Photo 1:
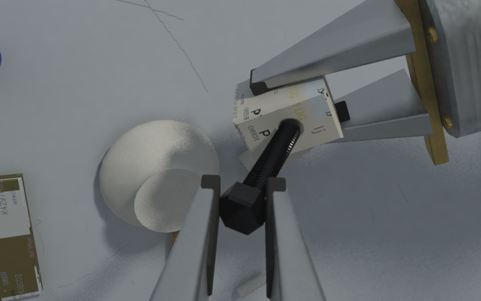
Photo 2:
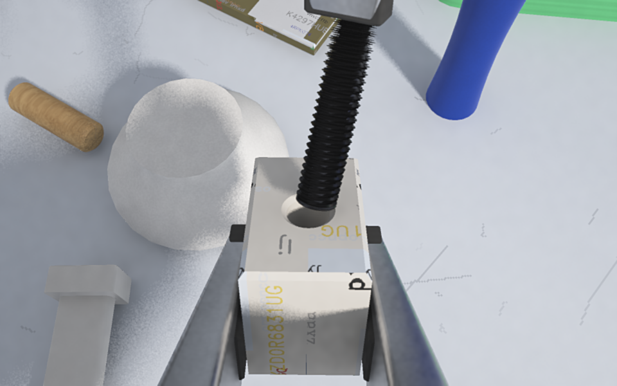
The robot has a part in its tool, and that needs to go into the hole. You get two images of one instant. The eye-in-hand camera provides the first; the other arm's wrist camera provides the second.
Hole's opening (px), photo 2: (308, 209)
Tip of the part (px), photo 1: (290, 130)
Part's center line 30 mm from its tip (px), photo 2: (352, 37)

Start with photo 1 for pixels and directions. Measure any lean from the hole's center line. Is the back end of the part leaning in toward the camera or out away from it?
toward

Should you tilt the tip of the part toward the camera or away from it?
toward
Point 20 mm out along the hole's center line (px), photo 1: (293, 166)
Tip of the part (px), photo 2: (315, 202)
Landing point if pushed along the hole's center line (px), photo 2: (315, 211)

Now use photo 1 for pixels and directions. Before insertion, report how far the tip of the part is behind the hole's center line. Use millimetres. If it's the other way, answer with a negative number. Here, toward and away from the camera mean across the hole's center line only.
-1.4
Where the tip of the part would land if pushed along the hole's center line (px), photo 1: (289, 126)
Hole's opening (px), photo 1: (289, 129)
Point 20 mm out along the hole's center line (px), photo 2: (309, 118)
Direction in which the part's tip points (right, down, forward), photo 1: [0.40, -0.54, 0.74]
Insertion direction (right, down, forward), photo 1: [0.04, -0.62, 0.78]
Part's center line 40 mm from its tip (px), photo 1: (246, 202)
